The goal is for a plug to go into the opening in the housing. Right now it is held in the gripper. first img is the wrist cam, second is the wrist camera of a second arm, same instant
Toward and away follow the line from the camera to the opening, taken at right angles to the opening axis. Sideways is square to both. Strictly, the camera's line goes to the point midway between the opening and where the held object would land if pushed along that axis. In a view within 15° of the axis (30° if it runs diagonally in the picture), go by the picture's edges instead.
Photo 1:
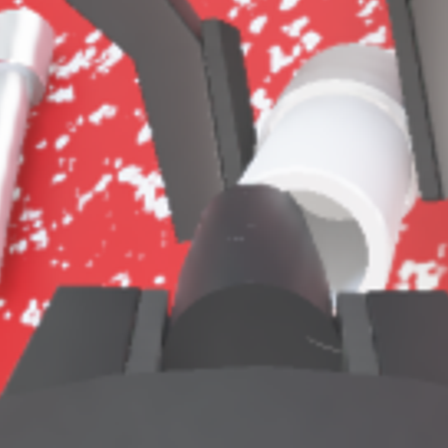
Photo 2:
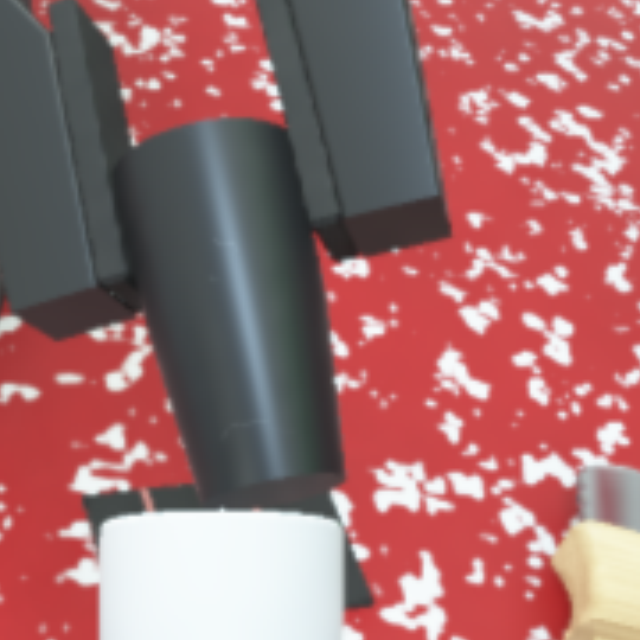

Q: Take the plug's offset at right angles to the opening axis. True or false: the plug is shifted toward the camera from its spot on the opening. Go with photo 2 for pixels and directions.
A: True
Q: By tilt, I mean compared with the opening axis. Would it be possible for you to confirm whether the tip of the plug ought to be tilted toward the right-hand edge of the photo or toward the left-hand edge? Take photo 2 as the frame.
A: It ought to be tilted toward the left-hand edge.
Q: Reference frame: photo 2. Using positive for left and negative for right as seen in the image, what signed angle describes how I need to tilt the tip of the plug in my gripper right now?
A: 11°
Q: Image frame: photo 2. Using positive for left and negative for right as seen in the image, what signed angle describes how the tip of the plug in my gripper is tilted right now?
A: -11°
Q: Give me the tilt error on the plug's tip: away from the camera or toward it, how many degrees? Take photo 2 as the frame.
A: Toward the camera, 3°
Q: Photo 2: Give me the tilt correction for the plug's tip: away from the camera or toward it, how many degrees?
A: Away from the camera, 3°
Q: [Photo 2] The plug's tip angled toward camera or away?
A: toward
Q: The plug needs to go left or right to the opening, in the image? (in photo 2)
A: Left
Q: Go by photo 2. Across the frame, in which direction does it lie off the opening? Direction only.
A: right
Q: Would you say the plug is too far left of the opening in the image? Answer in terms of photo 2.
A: No
